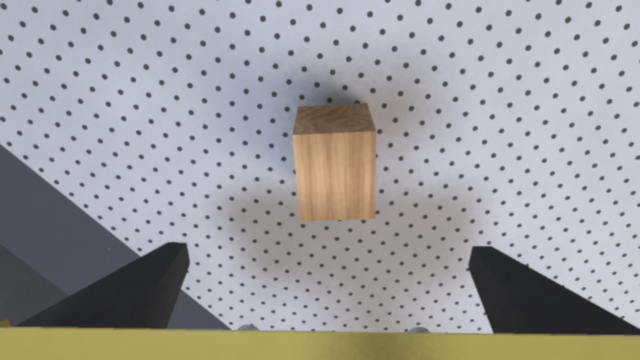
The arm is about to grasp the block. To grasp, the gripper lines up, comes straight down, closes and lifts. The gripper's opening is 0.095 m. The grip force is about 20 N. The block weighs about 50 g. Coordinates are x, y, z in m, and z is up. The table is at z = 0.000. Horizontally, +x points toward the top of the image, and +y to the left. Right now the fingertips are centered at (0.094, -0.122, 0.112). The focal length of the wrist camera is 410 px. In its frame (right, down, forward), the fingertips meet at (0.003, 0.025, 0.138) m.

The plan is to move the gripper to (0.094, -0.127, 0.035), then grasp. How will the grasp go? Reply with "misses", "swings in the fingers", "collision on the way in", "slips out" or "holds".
holds

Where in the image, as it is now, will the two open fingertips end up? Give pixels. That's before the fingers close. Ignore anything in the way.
(242, 159) and (430, 161)

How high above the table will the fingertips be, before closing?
0.035 m
